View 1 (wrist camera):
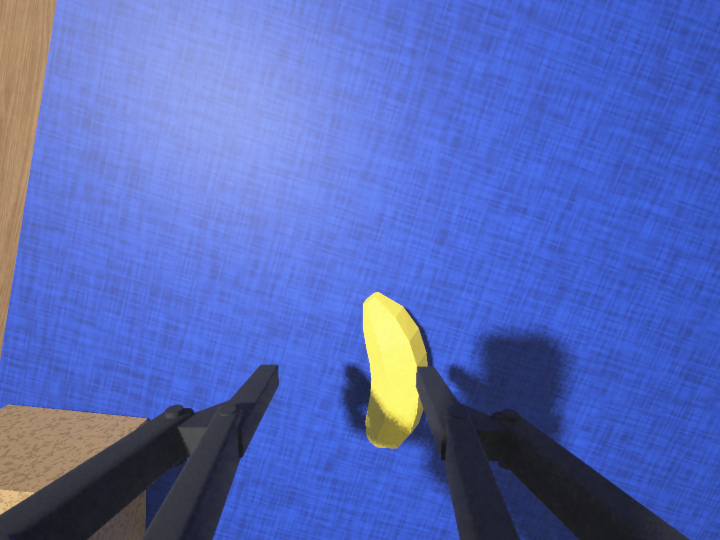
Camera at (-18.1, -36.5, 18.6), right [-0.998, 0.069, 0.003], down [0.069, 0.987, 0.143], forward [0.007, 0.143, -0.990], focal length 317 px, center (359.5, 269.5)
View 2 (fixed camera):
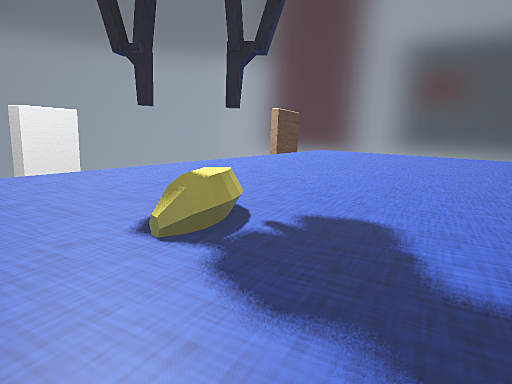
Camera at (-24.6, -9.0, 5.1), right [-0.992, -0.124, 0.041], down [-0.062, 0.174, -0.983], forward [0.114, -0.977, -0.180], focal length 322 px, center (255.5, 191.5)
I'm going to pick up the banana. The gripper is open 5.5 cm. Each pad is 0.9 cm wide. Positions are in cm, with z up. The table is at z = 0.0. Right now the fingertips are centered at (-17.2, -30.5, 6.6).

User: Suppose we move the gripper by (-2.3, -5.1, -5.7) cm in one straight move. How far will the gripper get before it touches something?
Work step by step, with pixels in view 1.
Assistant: Path of the gripper's tip: (347, 376) to (385, 237)
Height above the table: 6.6 cm to 0.9 cm
Nothing is in the way.
Answer: All the way
